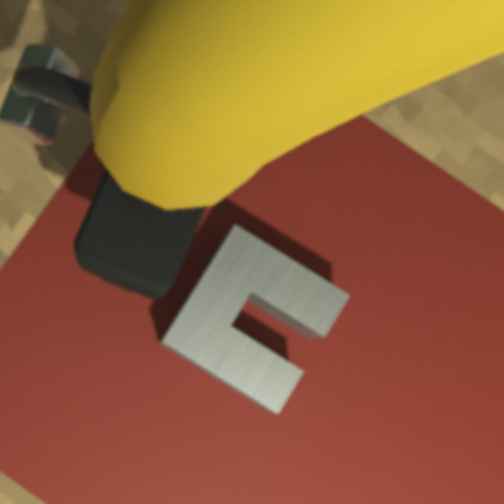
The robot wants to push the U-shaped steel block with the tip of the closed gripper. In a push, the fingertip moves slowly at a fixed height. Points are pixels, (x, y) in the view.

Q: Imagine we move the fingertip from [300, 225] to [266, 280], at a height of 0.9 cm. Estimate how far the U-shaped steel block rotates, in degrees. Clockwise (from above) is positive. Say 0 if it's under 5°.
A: 0
